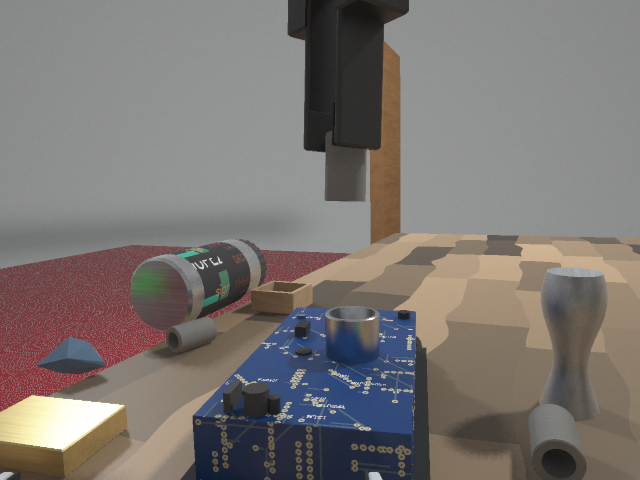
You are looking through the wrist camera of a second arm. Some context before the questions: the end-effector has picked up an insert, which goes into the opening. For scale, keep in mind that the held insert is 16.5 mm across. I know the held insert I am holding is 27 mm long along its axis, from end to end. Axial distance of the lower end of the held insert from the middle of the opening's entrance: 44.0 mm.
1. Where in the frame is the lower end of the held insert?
(344, 200)
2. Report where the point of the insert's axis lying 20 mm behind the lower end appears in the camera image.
(346, 150)
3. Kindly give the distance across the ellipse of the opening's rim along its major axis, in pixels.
47 px
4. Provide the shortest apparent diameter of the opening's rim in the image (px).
13 px
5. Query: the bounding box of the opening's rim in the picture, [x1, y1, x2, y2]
[328, 306, 375, 319]
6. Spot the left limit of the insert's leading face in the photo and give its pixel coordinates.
(324, 200)
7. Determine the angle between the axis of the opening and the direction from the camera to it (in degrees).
74.1°
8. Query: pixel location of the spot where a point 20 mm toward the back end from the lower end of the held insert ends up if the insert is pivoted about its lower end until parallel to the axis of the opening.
(344, 150)
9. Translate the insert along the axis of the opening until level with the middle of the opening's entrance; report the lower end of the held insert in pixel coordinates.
(346, 307)
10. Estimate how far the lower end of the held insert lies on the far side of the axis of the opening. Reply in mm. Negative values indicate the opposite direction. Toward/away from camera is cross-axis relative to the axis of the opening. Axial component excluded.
+8.2
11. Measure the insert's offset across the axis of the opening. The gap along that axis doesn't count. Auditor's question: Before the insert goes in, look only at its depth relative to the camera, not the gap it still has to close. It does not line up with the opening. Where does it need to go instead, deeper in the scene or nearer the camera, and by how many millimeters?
Nearer the camera, 8.2 mm
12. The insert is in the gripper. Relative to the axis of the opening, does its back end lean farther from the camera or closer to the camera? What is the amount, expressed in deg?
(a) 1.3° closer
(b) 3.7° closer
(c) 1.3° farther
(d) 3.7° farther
d
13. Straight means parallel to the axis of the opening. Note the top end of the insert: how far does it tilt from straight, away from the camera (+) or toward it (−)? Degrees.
3.7°
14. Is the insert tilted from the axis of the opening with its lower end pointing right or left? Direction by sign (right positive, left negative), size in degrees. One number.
-2.2
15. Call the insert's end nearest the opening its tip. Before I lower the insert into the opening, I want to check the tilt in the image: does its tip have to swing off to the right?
Yes
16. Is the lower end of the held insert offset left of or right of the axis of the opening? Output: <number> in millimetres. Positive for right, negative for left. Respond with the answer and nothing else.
-2.1
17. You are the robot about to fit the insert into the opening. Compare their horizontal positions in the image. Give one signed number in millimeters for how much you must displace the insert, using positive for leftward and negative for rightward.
-2.1 mm
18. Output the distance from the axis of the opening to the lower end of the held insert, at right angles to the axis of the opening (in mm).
8.4 mm
